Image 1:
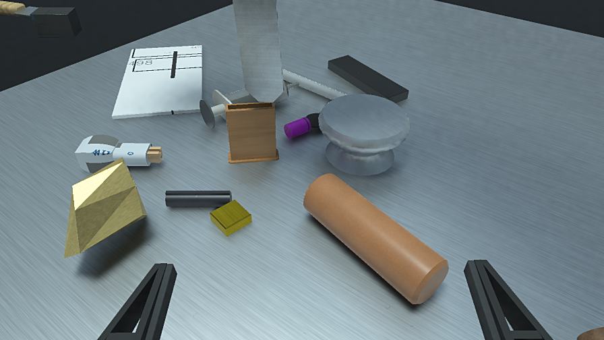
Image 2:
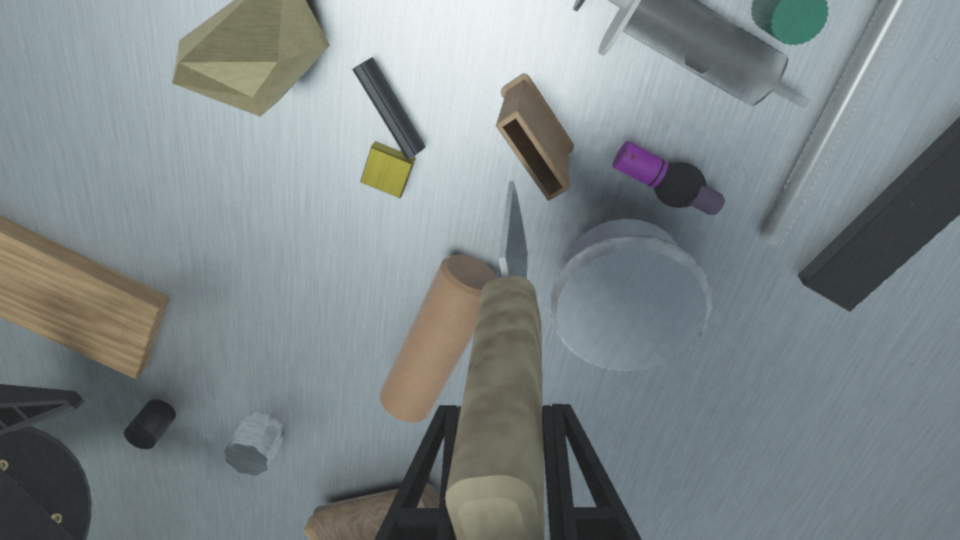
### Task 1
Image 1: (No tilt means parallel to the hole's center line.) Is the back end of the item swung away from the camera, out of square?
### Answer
Yes

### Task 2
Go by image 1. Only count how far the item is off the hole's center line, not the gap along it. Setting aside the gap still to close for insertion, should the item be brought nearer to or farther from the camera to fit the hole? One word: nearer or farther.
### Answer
farther

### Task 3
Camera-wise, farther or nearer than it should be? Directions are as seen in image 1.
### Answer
Nearer

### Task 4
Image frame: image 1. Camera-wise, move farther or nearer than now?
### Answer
Farther

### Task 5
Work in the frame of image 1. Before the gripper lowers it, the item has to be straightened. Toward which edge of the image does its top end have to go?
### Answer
Right

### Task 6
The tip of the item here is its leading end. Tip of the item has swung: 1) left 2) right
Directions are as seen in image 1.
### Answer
2

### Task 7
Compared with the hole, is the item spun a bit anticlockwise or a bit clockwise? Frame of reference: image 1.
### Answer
clockwise

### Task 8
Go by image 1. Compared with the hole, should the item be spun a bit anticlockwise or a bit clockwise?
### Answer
anticlockwise

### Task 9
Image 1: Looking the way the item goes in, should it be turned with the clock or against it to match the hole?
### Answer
Against it

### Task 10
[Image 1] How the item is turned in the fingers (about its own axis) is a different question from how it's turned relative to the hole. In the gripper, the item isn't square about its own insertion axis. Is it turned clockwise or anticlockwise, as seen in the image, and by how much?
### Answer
anticlockwise, 10.1°

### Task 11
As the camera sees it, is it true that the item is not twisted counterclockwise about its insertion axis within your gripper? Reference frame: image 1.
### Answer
No

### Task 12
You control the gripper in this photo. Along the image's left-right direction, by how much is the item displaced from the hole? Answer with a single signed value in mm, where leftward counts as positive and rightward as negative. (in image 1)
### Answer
-10.1 mm

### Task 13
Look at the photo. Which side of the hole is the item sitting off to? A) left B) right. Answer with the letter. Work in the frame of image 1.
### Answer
B
